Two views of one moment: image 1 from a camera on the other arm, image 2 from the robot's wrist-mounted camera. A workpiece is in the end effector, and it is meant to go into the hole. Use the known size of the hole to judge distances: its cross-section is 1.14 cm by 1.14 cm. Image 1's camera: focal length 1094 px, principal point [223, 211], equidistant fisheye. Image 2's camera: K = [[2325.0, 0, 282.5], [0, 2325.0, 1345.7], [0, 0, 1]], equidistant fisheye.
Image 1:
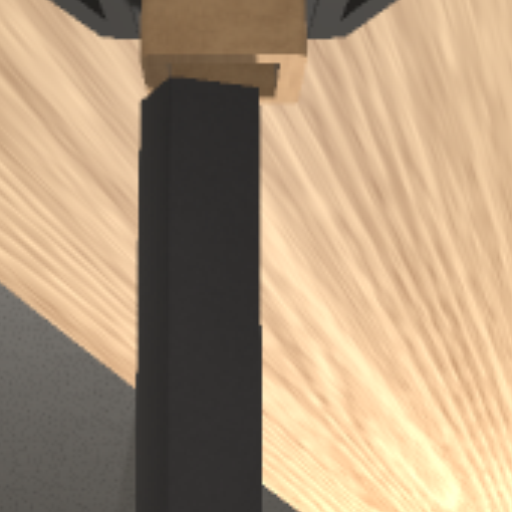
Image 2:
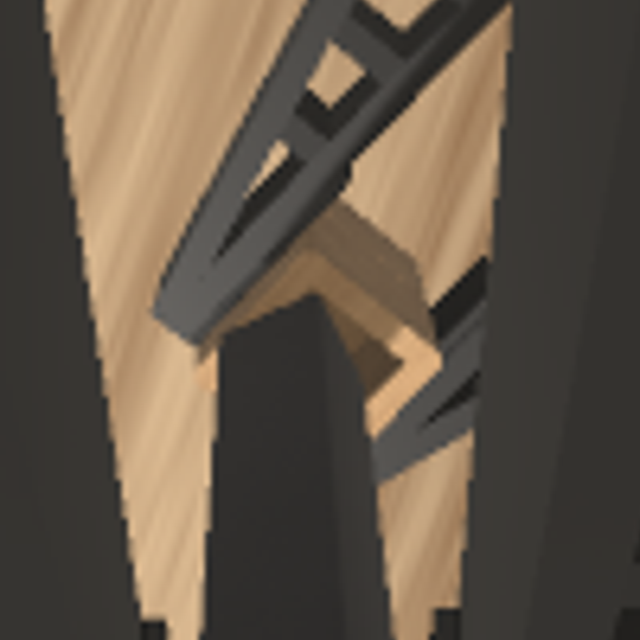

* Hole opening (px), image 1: [223, 81]
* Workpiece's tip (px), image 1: [198, 95]
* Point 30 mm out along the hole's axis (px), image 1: [223, 369]
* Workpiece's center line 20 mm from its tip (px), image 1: [197, 284]
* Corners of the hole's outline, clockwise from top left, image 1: [166, 63], [280, 63], [275, 97], [171, 97]
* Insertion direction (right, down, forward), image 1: [0.00, -0.98, 0.20]
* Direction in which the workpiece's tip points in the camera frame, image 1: [0.00, -0.98, 0.20]
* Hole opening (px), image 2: [317, 368]
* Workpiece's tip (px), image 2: [291, 360]
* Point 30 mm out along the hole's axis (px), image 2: [325, 473]
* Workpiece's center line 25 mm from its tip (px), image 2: [294, 445]
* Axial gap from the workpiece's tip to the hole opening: 1 mm
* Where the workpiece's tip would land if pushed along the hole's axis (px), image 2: [291, 355]
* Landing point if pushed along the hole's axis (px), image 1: [198, 83]
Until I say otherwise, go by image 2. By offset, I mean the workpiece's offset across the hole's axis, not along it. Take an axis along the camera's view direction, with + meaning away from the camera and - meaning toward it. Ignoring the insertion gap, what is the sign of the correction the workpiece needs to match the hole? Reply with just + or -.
+
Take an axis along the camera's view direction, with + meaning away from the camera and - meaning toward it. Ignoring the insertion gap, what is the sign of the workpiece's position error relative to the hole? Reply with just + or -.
-
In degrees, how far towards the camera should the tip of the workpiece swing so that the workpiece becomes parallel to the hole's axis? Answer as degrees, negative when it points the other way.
0
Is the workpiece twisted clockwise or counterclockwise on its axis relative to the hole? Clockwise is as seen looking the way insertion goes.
Clockwise
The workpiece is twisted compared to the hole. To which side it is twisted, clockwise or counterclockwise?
Clockwise
